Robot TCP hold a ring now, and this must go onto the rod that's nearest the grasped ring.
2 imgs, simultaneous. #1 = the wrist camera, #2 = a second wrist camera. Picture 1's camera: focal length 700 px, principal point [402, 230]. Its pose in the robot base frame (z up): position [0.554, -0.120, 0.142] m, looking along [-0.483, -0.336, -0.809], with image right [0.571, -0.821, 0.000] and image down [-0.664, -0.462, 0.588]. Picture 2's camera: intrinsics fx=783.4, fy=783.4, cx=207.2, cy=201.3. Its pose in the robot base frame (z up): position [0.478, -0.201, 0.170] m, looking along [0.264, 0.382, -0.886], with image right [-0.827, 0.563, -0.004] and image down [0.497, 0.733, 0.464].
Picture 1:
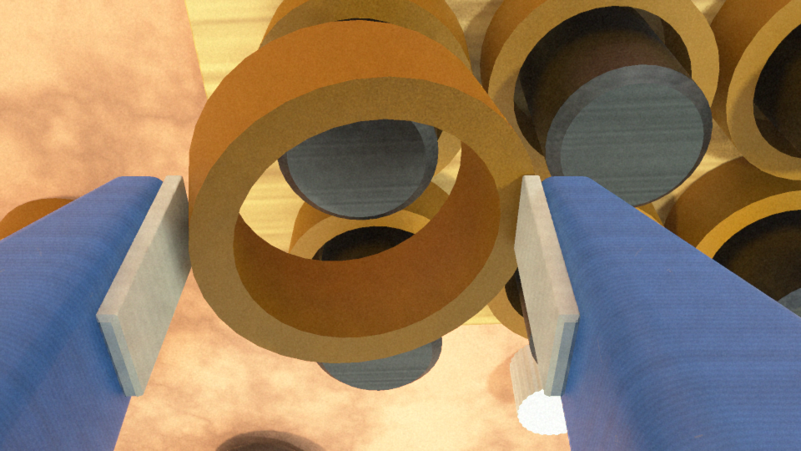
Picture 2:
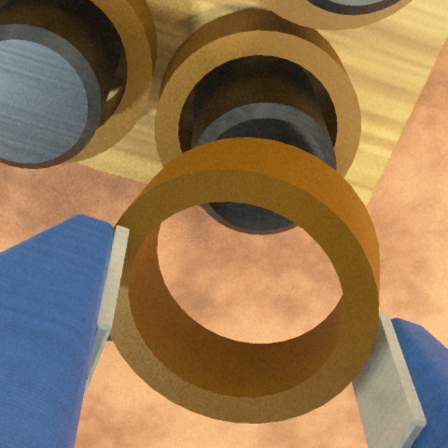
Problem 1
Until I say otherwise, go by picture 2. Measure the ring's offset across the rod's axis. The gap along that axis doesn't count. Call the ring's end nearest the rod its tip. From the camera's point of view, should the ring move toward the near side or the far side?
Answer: Toward the near side.
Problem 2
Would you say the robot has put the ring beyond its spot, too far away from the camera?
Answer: Yes
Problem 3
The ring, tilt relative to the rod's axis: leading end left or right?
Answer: Right
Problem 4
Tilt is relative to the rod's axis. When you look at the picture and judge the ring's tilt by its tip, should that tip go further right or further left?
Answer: The tip should go further left.
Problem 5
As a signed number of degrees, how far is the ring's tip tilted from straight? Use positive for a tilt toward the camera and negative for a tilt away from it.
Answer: -8°
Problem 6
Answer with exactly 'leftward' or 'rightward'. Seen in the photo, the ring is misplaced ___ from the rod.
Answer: leftward
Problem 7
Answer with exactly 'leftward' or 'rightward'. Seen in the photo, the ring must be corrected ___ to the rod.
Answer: rightward
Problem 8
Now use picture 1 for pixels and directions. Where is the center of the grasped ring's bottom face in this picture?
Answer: [348, 169]
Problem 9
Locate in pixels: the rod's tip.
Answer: [356, 160]
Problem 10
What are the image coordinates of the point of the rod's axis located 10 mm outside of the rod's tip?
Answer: [353, 194]
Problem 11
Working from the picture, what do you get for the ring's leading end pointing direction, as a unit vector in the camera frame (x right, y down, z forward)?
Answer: [-0.23, -0.59, 0.77]
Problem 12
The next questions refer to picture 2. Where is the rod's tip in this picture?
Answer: [263, 176]
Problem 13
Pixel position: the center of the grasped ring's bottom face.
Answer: [250, 258]
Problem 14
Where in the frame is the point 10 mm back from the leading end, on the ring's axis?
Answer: [240, 286]
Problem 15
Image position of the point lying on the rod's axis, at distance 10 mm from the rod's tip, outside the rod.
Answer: [267, 203]
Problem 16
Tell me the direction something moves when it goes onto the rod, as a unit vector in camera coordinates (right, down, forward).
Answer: [0.00, -0.46, 0.89]
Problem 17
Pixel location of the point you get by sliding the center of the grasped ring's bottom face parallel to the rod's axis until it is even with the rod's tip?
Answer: [247, 212]
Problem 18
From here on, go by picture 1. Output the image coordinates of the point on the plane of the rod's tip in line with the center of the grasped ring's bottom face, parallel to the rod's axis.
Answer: [354, 115]
